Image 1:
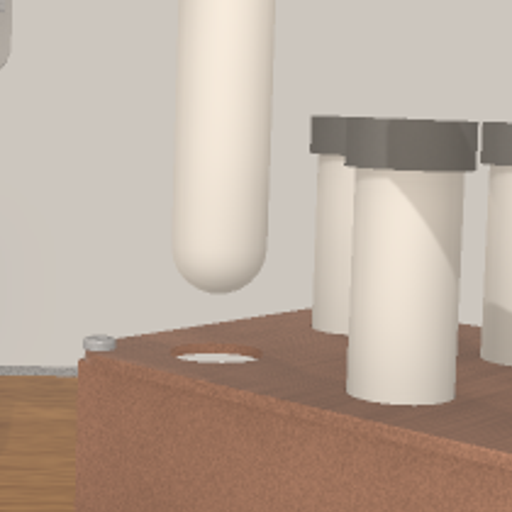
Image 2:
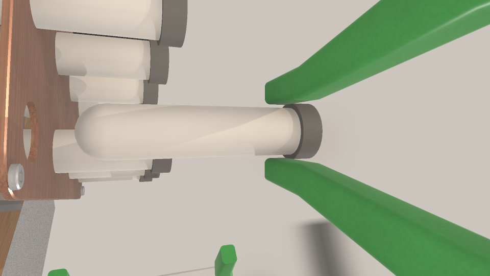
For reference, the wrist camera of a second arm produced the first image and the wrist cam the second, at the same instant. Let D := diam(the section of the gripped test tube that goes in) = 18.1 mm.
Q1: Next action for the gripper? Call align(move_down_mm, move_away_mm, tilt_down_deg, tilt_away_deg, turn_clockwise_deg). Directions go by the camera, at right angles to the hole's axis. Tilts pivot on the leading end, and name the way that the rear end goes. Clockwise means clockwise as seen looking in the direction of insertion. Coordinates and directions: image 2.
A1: align(0.0, 0.2, 0, 0, 0)

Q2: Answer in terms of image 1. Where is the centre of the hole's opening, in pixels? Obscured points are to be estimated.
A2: (216, 352)

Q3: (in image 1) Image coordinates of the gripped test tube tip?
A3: (217, 292)

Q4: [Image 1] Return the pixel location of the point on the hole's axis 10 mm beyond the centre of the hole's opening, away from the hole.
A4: (218, 300)

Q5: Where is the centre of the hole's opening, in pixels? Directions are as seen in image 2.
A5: (31, 132)

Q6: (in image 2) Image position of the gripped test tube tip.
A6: (75, 132)

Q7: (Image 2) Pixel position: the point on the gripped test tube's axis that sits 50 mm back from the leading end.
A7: (229, 131)

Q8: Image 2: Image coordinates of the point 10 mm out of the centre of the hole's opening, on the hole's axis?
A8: (69, 132)

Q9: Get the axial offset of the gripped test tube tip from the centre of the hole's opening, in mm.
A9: 11.5 mm

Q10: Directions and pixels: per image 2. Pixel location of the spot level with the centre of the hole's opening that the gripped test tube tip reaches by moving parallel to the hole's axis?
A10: (31, 132)

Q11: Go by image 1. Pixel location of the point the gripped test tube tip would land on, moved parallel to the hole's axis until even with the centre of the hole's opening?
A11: (216, 352)

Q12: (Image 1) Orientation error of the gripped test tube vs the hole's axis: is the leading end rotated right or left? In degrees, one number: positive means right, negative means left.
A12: 0

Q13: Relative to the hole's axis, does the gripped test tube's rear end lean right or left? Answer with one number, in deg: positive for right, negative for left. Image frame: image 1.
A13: 0
